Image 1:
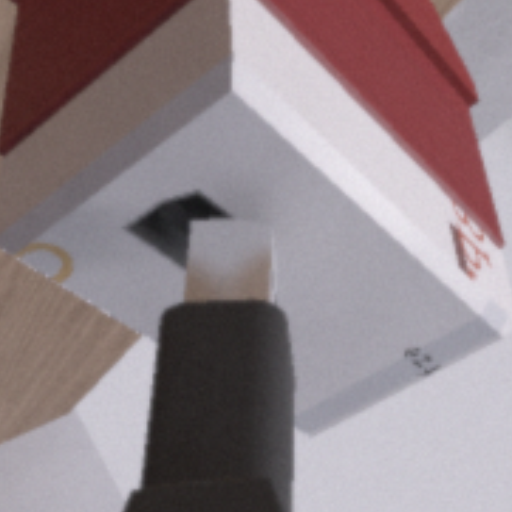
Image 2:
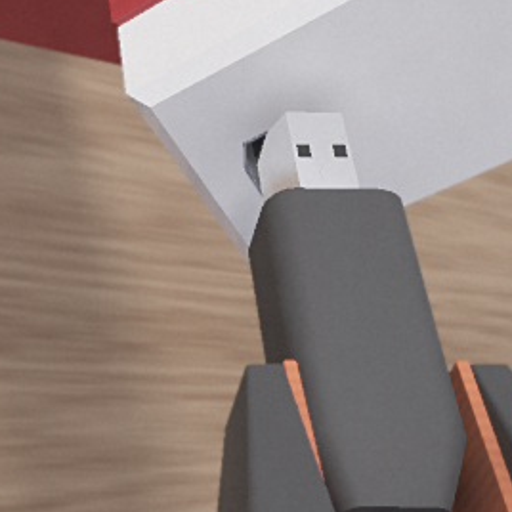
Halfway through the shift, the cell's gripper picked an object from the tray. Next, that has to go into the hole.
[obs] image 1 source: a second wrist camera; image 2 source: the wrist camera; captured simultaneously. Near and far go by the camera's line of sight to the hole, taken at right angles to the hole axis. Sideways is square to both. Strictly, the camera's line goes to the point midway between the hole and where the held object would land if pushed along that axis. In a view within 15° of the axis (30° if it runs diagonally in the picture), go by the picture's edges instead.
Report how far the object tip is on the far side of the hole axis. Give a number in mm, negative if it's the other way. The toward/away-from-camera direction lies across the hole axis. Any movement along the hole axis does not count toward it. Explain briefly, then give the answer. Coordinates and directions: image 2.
Image 2: tip at (303, 137), hole at (287, 155)
Image 1: tip at (236, 248), hole at (190, 231)
Let g be the gap along the axis, d the offset away from image 2's camera, and s the offset to the right in image 2
s ≈ 2.0 mm
In image 2 it looks -1.2 mm out along the axis: 0.67 g + 0.75 d - 0.01 s = -1.2
In image 1 it looks 4.4 mm across the axis (right is positive): -0.84 d + 0.55 s = 4.4
Solving: g = 2.6 mm, d = -3.9 mm
So: -3.9
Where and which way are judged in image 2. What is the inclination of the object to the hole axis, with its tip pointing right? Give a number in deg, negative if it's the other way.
2
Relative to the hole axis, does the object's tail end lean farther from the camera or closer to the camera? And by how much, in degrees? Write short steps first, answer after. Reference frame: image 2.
If it were straight, the object would be seen about 41° from end-on
It's seen about 45° from end-on
Its tail end leans 45 - 41 = 4° farther from the camera, so its tip points closer to the camera
So: 4° farther
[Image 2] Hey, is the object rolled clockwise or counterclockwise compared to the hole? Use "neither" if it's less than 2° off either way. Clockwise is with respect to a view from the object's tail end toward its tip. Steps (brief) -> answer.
Across its tip, its midline runs from (264, 137) to (342, 138)
Matched to the hole, that would run from (266, 154) to (341, 120)
So it's rolled about 36° clockwise
So: Clockwise
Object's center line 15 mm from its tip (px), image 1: (228, 373)
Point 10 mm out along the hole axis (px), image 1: (191, 310)
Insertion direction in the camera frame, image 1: [-0.11, -0.82, 0.57]
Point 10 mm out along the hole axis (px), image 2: (303, 218)
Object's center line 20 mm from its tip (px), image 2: (335, 288)
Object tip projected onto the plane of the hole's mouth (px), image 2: (299, 121)
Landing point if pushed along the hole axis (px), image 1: (235, 228)
